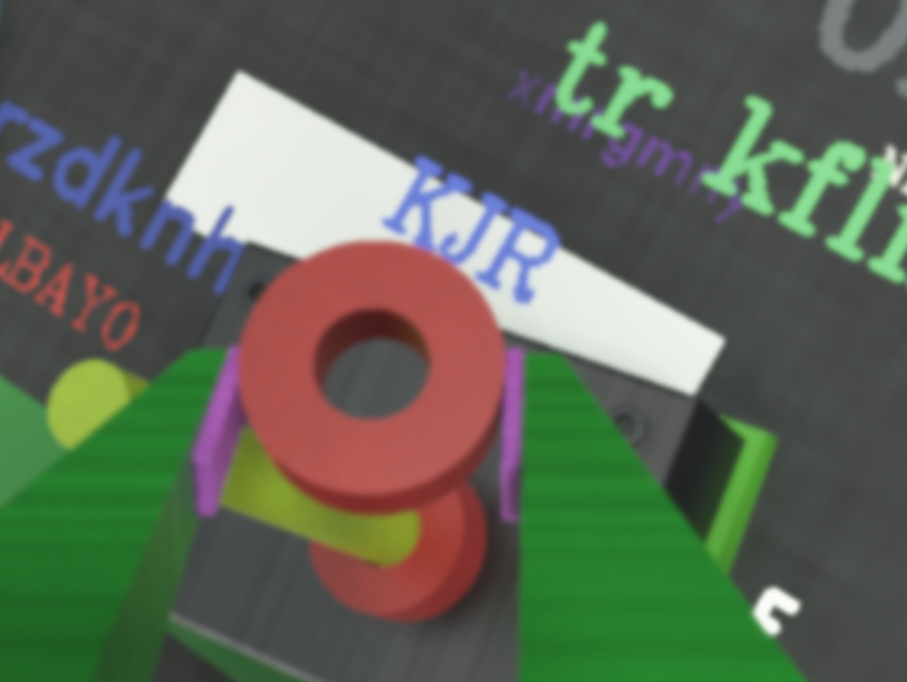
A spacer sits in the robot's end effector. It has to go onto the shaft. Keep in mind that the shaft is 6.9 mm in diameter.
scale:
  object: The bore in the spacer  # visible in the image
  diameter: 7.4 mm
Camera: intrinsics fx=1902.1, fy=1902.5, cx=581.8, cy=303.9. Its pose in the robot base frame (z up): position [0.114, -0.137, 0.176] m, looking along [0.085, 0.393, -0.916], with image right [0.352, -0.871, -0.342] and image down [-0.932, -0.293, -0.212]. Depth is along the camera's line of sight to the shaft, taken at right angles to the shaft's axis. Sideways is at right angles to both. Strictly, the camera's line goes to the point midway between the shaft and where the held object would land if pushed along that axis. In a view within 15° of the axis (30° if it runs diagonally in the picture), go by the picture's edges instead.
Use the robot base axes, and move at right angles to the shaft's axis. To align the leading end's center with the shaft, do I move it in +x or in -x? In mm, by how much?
-x, 8 mm
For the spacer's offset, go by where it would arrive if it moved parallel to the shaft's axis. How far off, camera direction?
26 mm too close to the camera.
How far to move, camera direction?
26 mm away from the camera.
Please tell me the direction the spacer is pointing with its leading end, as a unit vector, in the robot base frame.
[-0.23, 0.31, -0.92]
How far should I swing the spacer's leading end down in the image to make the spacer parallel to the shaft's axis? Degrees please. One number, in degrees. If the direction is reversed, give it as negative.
-10
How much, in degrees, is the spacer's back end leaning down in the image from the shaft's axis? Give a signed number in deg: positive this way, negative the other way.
-10
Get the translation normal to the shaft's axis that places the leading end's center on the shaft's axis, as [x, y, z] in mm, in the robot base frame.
[-7.9, 26.2, 0.6]
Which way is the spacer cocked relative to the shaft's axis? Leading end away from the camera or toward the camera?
away
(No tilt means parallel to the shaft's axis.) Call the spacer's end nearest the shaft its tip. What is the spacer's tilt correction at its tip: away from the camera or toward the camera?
The tip needs 17° toward the camera.
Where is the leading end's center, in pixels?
(379, 392)
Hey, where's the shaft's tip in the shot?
(87, 404)
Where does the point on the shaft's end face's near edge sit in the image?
(122, 422)
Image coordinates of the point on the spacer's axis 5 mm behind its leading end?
(373, 371)
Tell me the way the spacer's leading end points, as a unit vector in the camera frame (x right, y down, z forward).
[-0.03, 0.32, 0.95]
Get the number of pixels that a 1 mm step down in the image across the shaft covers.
13.5
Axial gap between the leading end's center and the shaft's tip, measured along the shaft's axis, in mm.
7 mm
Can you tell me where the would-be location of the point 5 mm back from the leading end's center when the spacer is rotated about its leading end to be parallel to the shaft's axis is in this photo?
(347, 374)
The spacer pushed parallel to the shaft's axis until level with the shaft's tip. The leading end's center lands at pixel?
(422, 417)
